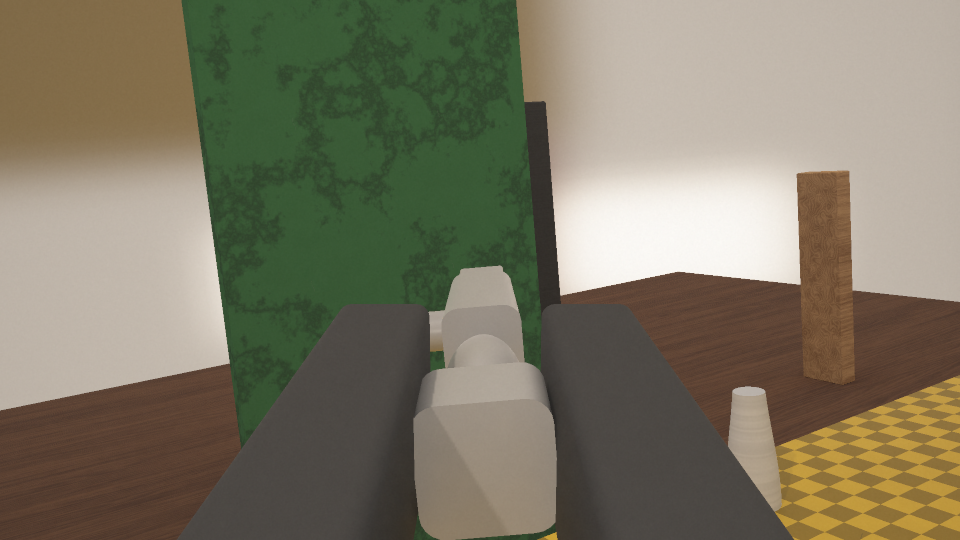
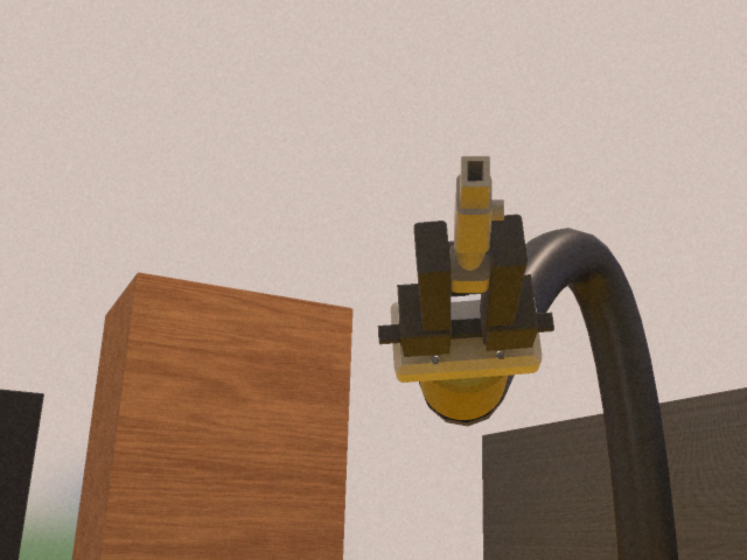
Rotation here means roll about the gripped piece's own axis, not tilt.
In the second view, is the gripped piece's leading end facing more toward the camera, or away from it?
toward

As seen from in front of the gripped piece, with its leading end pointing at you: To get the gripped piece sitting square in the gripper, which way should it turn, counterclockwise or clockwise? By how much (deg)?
5.0 degrees counterclockwise

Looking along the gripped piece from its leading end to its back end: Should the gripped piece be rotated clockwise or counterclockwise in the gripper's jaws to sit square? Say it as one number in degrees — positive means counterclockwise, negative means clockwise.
5.0
